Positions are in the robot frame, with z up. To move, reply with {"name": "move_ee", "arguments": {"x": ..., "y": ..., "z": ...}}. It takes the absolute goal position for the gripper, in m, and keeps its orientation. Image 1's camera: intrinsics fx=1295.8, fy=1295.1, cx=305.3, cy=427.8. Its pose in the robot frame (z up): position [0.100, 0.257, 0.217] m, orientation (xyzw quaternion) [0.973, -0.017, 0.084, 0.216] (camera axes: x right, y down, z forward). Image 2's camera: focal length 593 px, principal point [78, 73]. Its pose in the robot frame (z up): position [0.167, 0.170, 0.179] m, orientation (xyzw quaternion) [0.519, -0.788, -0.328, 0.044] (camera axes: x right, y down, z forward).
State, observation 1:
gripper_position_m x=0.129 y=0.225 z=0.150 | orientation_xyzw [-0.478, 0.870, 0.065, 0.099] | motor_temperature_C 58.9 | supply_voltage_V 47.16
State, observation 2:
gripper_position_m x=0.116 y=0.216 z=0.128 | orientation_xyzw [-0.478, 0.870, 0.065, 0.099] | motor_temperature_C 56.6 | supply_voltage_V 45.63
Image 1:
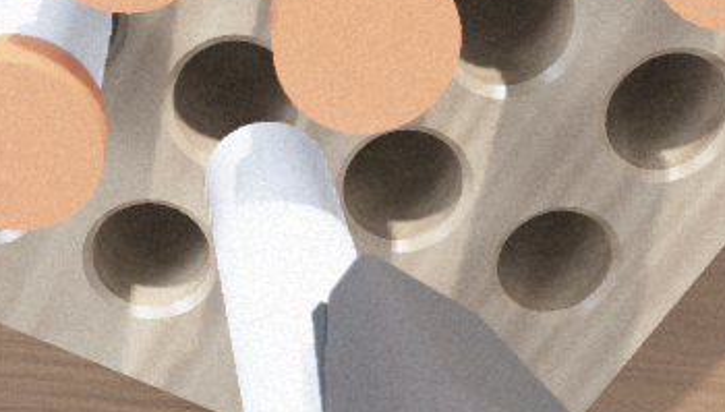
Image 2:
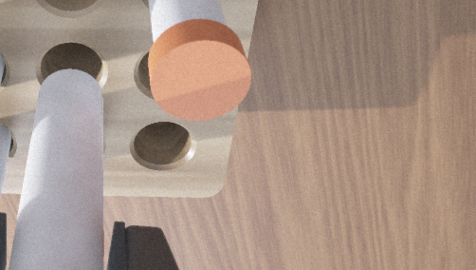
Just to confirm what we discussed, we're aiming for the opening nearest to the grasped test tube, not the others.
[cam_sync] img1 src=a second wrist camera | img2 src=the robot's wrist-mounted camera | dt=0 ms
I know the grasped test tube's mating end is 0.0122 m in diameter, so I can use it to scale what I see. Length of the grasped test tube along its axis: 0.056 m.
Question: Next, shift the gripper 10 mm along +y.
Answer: {"name": "move_ee", "arguments": {"x": 0.116, "y": 0.226, "z": 0.128}}
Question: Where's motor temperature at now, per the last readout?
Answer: 56.6 C
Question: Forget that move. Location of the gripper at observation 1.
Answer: x=0.129 y=0.225 z=0.150
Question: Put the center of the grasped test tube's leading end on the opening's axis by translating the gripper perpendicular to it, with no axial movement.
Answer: {"name": "move_ee", "arguments": {"x": 0.113, "y": 0.218, "z": 0.128}}
